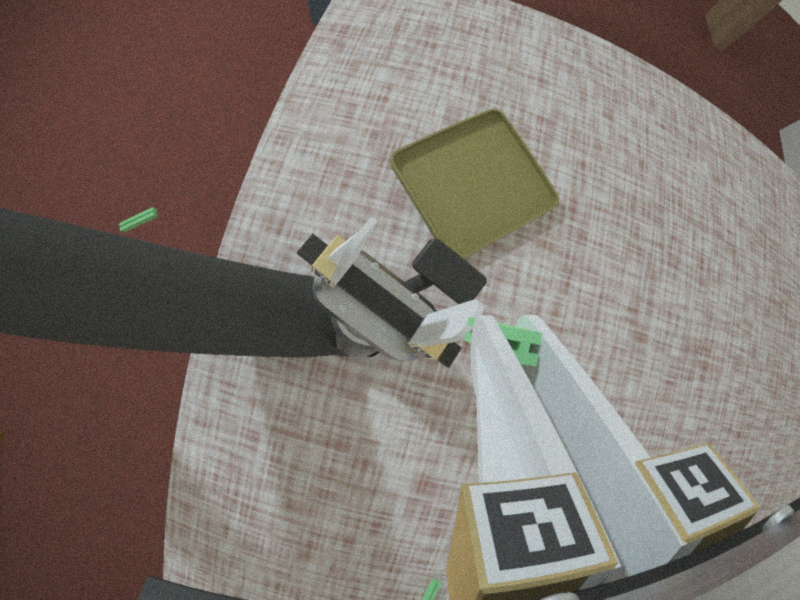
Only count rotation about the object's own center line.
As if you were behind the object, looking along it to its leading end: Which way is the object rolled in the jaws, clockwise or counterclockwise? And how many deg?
Clockwise, 10°

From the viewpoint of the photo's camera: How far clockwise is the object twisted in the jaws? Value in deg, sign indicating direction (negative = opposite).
+10
